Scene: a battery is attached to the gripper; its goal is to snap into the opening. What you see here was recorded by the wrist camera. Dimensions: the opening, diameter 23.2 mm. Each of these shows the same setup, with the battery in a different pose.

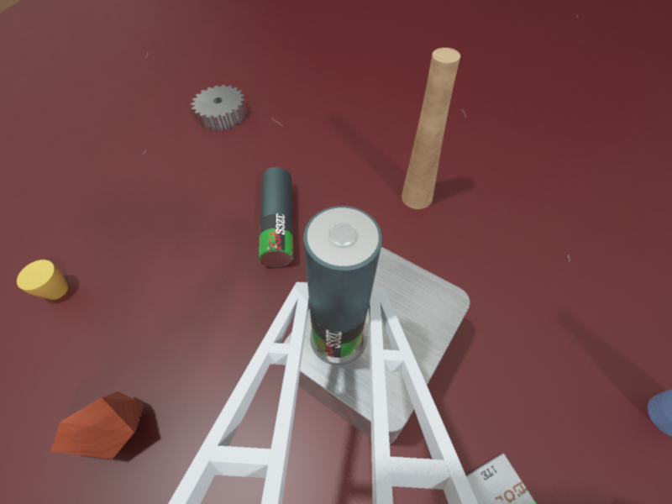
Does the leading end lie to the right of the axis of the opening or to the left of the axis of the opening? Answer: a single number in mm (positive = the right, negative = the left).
-0.5
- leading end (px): (337, 333)

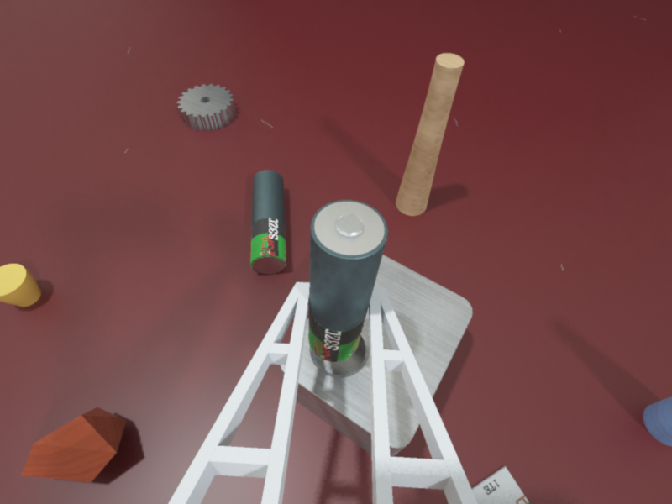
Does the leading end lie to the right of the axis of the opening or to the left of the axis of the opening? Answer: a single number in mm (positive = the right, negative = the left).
-2.8
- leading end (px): (333, 337)

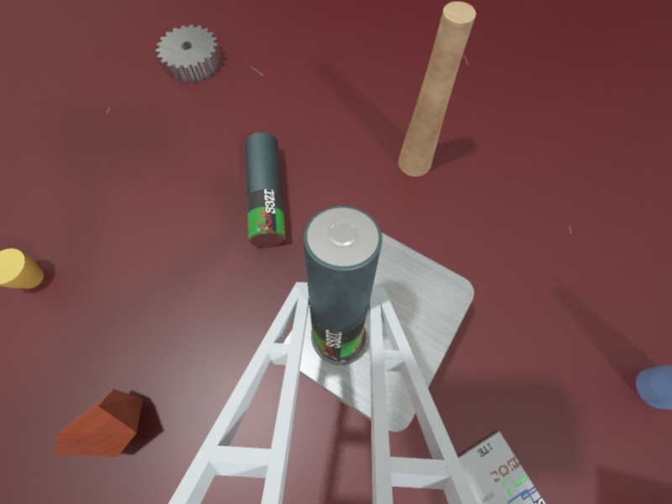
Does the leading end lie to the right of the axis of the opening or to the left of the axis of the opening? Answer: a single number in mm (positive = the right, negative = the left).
-1.3
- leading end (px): (337, 333)

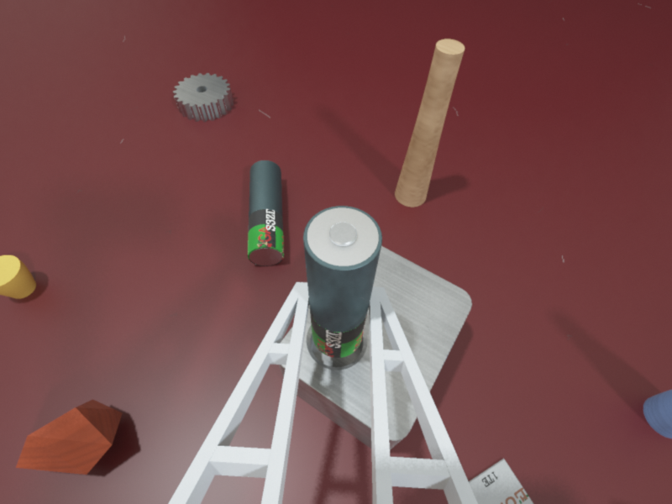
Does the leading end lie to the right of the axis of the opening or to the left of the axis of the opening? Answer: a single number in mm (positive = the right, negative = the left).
0.0
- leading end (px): (337, 333)

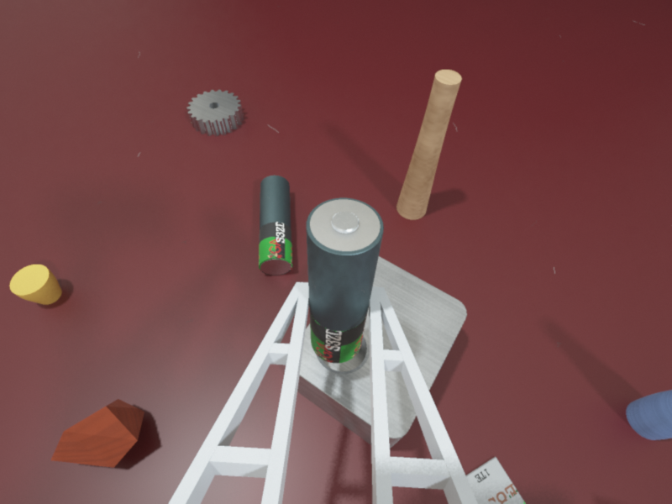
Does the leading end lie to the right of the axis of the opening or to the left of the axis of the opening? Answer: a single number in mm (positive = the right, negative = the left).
-3.1
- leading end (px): (336, 339)

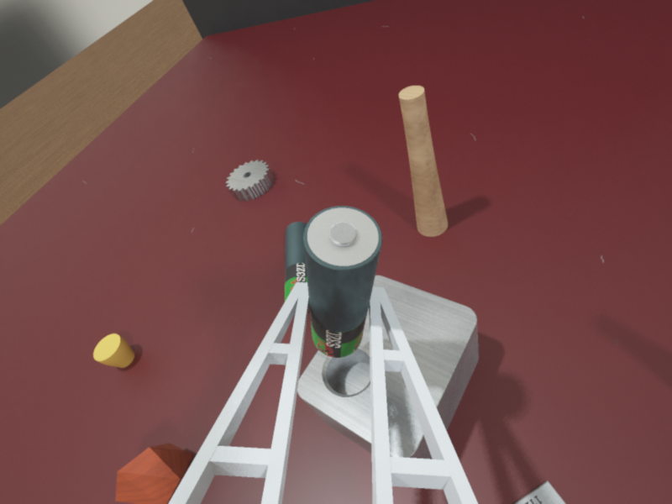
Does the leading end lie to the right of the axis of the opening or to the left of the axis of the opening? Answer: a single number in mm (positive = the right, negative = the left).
3.8
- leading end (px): (337, 333)
